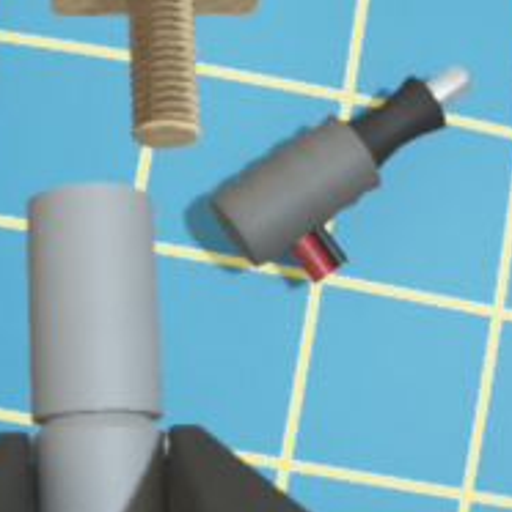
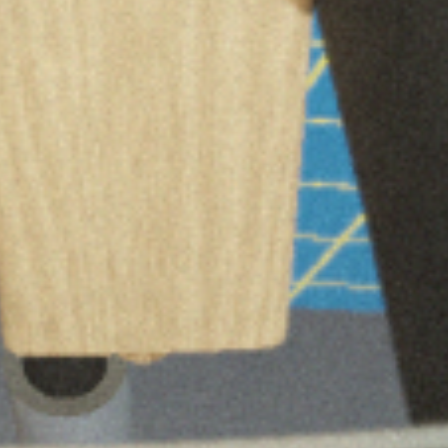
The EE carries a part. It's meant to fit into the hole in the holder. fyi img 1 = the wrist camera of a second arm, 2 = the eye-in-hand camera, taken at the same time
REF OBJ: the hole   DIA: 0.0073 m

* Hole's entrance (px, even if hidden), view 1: (89, 203)
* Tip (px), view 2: (142, 332)
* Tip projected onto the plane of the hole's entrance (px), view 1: (169, 200)
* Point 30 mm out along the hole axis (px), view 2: (40, 181)
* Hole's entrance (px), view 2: (65, 361)
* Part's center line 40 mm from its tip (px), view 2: (137, 52)
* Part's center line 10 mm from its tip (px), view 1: (161, 33)

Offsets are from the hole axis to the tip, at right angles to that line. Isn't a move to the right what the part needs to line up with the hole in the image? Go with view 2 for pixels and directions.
No

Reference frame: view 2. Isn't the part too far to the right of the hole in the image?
Yes
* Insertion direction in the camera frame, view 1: [0.05, 0.99, -0.15]
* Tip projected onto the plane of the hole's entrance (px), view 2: (143, 360)
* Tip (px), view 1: (165, 138)
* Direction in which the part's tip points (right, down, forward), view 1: [0.04, 0.99, -0.15]

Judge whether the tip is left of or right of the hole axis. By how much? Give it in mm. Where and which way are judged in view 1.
Right, 6.6 mm

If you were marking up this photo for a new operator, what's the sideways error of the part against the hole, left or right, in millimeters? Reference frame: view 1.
Right, 6.6 mm
